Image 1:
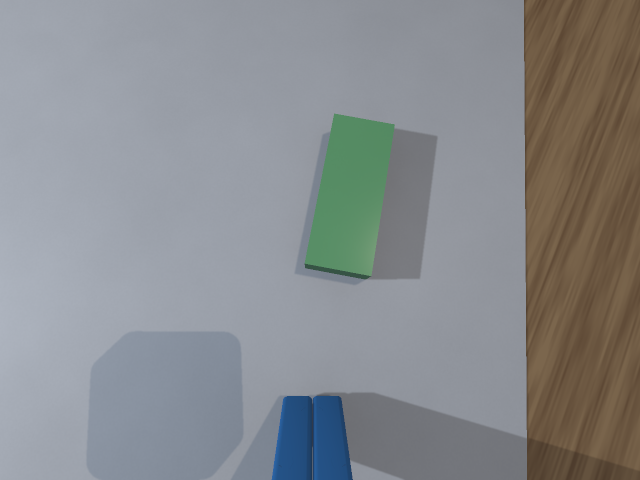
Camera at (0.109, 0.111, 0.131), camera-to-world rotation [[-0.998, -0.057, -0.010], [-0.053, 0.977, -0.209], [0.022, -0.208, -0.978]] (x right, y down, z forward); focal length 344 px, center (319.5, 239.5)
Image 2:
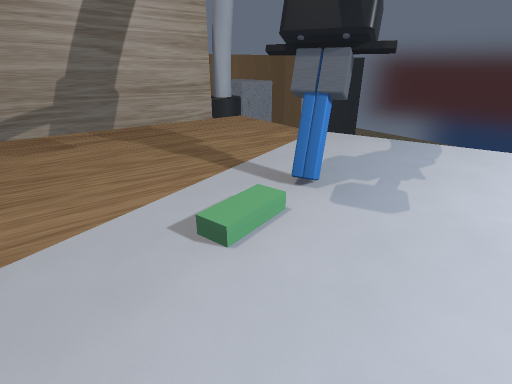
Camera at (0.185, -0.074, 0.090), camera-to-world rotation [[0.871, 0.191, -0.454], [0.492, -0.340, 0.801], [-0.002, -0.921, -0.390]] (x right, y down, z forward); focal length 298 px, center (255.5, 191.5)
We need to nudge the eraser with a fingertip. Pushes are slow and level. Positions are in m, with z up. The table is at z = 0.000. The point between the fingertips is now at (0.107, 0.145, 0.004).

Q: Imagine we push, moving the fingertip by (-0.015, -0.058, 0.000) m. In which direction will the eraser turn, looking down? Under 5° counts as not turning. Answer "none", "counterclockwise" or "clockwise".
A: counterclockwise
